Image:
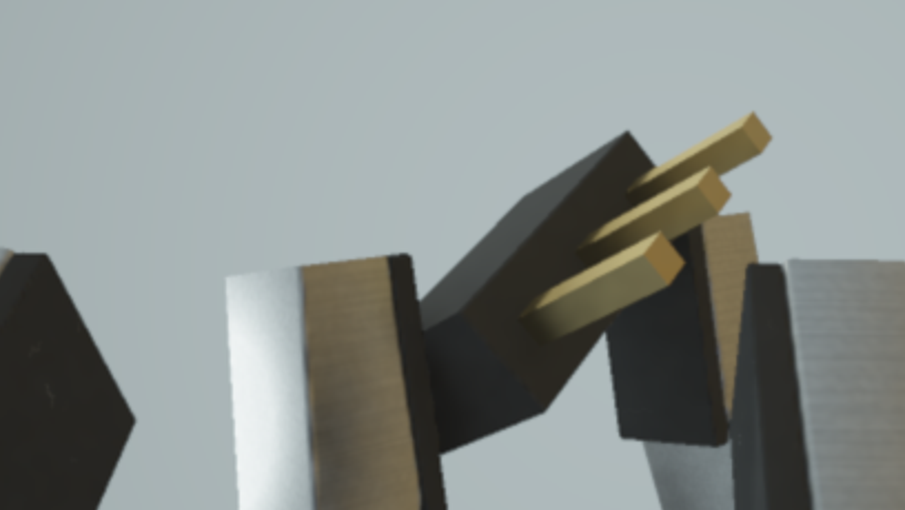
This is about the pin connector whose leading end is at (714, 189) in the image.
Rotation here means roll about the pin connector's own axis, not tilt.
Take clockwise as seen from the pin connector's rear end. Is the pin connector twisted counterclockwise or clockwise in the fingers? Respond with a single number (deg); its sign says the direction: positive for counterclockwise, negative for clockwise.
-31
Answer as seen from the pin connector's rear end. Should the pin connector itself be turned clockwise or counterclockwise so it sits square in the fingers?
counterclockwise
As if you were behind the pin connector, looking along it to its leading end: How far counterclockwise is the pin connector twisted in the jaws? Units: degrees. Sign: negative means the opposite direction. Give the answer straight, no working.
-31
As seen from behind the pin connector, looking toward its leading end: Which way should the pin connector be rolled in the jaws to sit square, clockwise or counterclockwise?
counterclockwise
